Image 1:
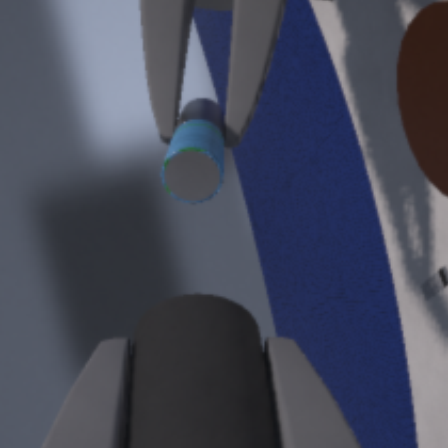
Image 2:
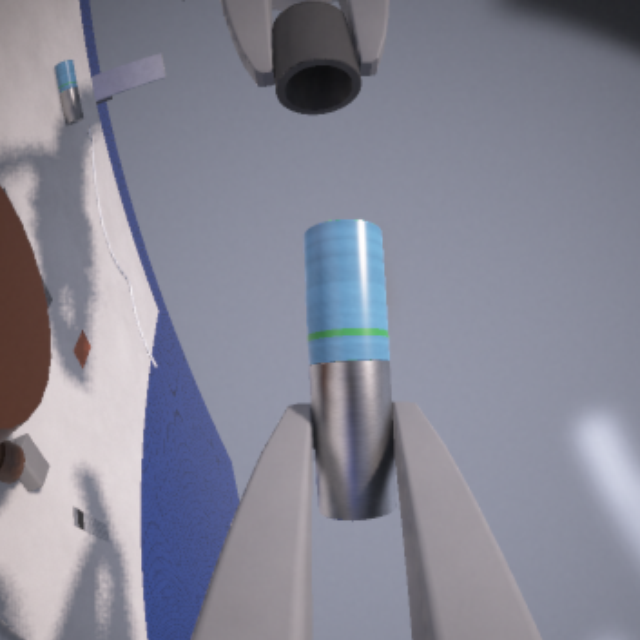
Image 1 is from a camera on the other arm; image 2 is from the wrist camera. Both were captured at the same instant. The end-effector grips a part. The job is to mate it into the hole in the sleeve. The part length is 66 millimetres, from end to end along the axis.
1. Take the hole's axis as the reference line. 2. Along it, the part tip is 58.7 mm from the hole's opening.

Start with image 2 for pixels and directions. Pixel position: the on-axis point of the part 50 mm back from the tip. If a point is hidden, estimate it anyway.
[354, 446]
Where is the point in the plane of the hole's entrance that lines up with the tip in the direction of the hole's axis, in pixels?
[318, 72]
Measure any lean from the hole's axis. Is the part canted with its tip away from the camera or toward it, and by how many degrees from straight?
Tip toward the camera, 4°
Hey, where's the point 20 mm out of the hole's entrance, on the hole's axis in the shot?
[325, 132]
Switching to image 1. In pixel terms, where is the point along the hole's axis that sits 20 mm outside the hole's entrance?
[194, 278]
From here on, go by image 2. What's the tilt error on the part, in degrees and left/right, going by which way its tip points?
5° right
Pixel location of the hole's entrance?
[318, 88]
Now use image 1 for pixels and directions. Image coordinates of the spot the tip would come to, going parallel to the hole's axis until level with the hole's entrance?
[197, 314]
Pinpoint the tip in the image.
[192, 176]
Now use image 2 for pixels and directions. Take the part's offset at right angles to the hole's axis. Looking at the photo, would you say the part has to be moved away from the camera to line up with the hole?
Yes
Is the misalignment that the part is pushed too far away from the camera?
No
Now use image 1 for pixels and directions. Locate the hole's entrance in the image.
[196, 339]
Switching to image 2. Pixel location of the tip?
[342, 233]
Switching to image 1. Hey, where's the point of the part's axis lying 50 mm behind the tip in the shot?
[200, 128]
